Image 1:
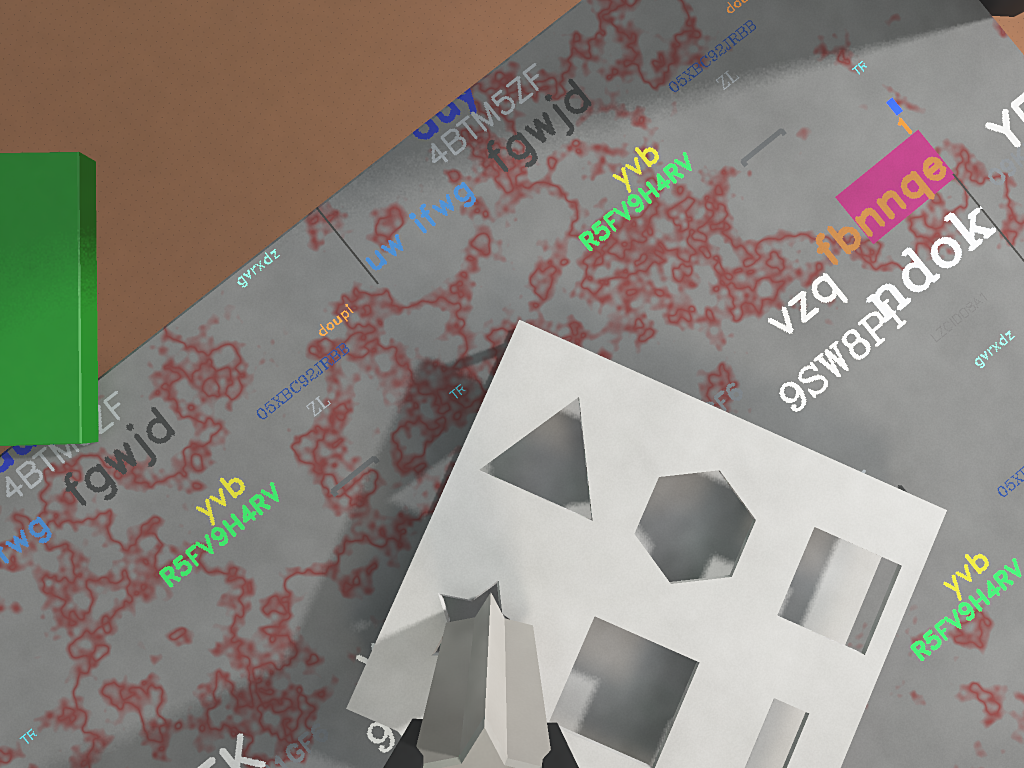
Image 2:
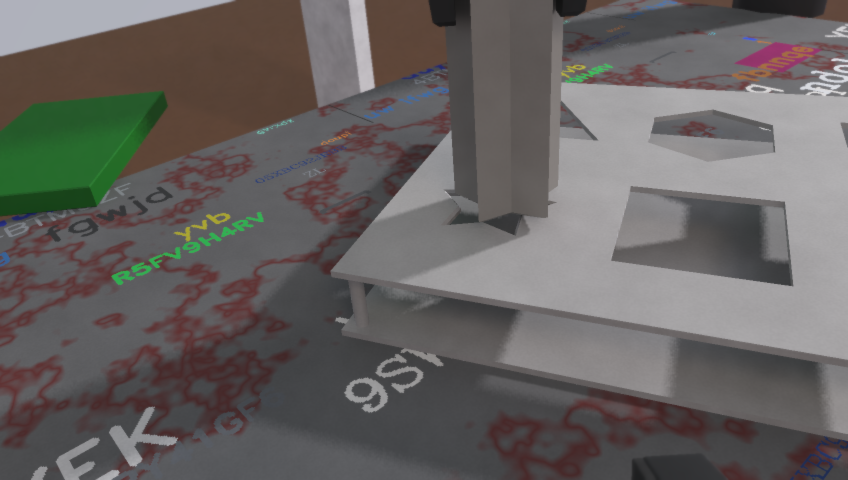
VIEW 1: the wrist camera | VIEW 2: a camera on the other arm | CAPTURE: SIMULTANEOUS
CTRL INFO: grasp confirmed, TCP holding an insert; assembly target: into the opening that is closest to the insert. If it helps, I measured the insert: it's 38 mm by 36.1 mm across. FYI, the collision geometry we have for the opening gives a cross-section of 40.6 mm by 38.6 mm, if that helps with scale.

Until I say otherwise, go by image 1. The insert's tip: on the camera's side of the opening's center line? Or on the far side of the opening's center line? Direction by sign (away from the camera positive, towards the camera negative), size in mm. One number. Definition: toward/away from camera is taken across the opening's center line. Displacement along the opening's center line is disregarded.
2

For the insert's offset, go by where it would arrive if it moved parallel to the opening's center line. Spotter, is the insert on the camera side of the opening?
No

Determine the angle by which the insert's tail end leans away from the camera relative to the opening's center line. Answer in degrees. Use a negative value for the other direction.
0.0

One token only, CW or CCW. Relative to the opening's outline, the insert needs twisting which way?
CW

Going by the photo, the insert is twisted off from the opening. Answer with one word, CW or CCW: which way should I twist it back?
CW

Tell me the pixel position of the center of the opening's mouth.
(477, 628)

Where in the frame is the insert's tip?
(489, 637)

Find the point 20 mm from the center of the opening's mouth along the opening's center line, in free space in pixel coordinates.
(475, 650)

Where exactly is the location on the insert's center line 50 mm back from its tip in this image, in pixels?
(485, 702)

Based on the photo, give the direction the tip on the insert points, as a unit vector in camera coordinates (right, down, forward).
[-0.02, 0.02, 1.00]

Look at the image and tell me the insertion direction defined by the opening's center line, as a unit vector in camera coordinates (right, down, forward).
[-0.02, 0.02, 1.00]

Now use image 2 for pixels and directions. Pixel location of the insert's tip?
(508, 200)

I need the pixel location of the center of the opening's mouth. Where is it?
(492, 204)

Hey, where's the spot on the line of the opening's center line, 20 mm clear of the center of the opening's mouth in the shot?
(491, 155)

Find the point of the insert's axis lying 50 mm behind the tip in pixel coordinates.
(506, 64)

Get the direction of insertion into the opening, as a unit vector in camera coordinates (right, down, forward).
[0.08, 0.85, 0.53]

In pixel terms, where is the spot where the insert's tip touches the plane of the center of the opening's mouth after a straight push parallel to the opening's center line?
(508, 206)

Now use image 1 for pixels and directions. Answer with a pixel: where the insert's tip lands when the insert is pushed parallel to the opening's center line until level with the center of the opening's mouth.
(489, 634)
